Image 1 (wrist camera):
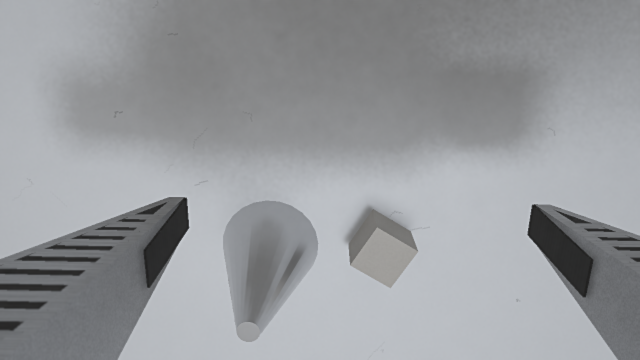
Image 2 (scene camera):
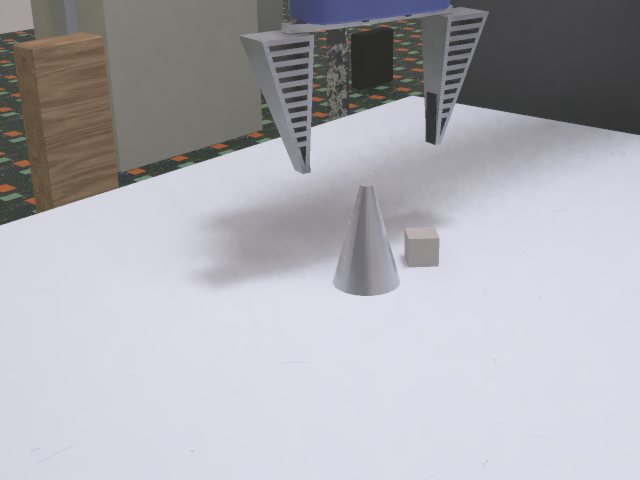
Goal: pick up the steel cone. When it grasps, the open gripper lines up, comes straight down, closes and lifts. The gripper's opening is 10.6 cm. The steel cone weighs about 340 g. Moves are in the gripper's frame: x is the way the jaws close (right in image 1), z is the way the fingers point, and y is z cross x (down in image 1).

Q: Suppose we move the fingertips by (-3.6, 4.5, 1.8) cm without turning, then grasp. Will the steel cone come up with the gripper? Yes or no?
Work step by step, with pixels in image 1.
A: Open fingertips: (115, 304) and (397, 311)
Their height above the table: 5.1 cm
Way in: clear.
The fingers overlap it by 1.7 cm from their tips.
Width at the pads: 1.6 cm
Once gripped, the pads press on it about 15° from head-on.
Weight: about 340 g
Center of mass: (265, 266), 0.1 cm horizontally from the middle of where it's gripped
The pads can hold that.
Answer: Yes

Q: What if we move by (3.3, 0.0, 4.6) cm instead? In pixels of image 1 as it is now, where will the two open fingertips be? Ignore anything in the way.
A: (302, 170) and (569, 175)

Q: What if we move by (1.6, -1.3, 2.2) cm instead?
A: (249, 154) and (558, 159)

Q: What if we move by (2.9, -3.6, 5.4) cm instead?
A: (292, 78) and (564, 82)

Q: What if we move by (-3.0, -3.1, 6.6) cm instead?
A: (153, 84) and (406, 88)

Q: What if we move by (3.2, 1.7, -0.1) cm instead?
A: (289, 265) and (622, 272)

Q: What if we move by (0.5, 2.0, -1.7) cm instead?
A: (196, 298) and (559, 307)
